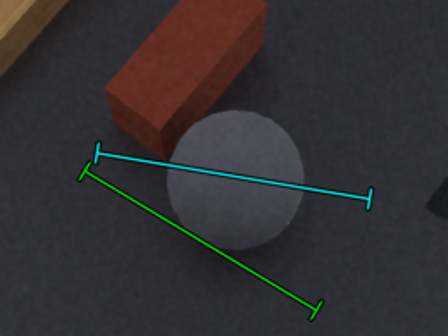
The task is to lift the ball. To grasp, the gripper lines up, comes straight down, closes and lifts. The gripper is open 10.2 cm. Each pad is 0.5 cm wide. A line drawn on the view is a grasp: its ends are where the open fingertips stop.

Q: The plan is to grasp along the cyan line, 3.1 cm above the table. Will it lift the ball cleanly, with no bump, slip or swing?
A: Yes
